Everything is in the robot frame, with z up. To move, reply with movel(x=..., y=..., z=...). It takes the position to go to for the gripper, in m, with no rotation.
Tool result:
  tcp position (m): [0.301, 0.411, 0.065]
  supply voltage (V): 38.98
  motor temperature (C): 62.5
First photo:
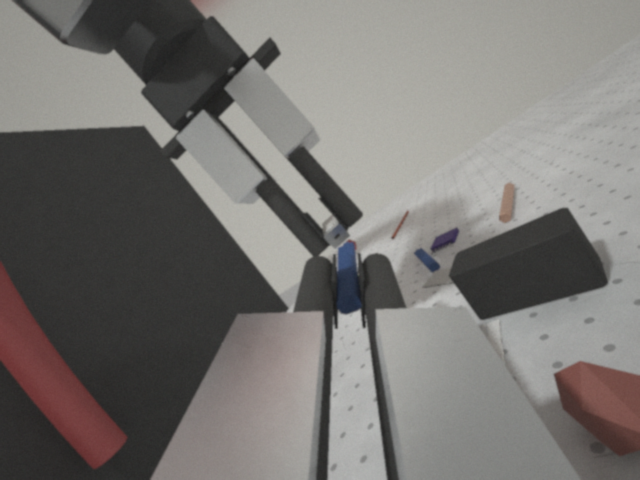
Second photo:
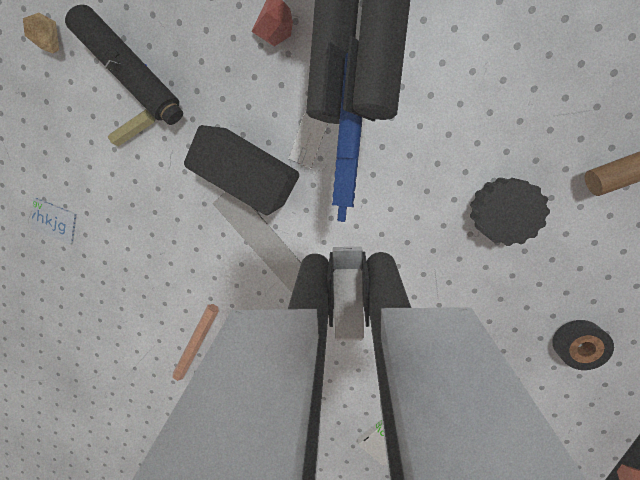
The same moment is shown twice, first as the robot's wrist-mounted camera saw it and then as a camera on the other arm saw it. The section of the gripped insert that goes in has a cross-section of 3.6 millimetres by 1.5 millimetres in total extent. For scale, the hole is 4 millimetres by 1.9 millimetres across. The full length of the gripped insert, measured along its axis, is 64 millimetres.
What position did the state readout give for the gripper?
[0.301, 0.411, 0.065]
